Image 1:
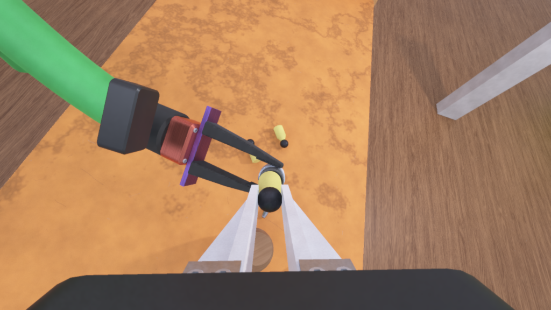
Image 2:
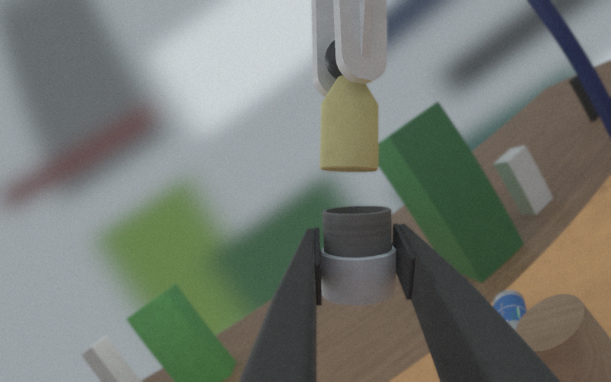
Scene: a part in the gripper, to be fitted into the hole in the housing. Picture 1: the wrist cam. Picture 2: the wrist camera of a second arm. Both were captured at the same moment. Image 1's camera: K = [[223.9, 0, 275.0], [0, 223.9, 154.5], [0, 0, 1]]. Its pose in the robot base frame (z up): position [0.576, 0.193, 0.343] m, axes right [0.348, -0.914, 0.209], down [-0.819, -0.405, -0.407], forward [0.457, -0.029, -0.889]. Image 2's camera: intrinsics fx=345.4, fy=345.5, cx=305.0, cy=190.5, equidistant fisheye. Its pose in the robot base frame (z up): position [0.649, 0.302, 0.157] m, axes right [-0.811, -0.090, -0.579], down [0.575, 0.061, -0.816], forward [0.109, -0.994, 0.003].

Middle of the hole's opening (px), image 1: [271, 181]
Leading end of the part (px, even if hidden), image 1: [269, 181]
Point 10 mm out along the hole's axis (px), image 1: [270, 183]
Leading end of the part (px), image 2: [348, 170]
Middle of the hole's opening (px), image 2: [356, 209]
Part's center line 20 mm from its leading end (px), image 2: [349, 113]
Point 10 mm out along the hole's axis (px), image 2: [355, 181]
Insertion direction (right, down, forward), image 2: [0.05, 1.00, 0.06]
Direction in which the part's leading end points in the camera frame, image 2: [-0.03, 1.00, -0.01]
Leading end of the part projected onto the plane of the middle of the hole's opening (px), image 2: [350, 210]
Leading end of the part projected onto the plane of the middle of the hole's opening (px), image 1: [270, 178]
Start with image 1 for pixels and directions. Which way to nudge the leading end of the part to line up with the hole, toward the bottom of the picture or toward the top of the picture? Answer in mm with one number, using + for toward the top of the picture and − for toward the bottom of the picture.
-3
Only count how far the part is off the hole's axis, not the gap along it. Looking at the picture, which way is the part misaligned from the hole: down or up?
Up
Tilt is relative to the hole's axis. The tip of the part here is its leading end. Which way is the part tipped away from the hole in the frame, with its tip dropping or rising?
rising
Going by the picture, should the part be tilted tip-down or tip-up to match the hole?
tip-down
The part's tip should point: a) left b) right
b
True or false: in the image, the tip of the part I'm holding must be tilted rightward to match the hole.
True
